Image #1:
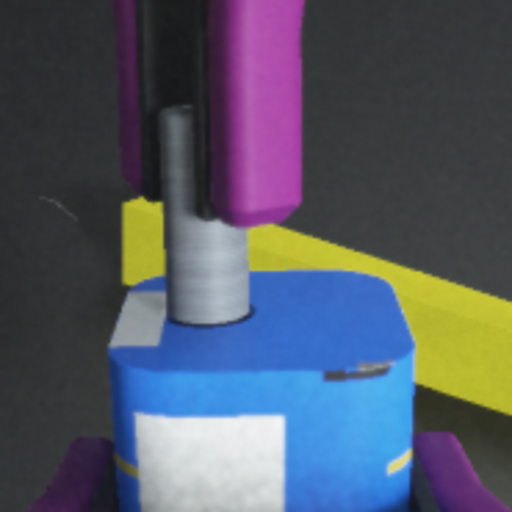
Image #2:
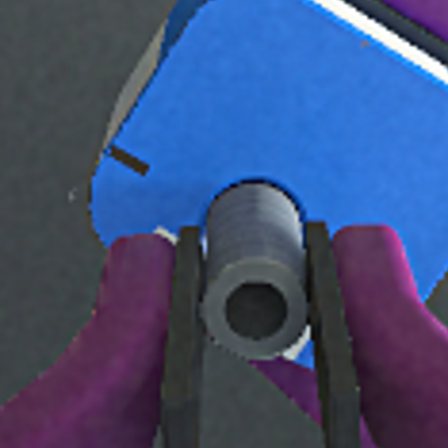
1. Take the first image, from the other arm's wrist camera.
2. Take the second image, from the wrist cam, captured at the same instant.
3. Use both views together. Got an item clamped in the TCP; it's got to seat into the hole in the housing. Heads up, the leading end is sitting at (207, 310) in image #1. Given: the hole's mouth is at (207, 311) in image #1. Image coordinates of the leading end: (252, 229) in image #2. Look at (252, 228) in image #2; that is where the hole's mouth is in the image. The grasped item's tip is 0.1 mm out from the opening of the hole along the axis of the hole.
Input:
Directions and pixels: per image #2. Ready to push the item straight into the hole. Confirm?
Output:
Yes. It's lined up and straight, so guide it straight in.
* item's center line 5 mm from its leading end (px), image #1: (206, 263)
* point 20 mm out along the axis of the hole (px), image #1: (202, 119)
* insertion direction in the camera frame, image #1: [0.02, 0.95, 0.31]
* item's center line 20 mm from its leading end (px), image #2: (256, 306)
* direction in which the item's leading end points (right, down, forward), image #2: [0.03, -0.18, 0.98]
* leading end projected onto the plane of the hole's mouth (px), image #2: (252, 228)
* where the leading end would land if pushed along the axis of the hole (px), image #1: (207, 311)
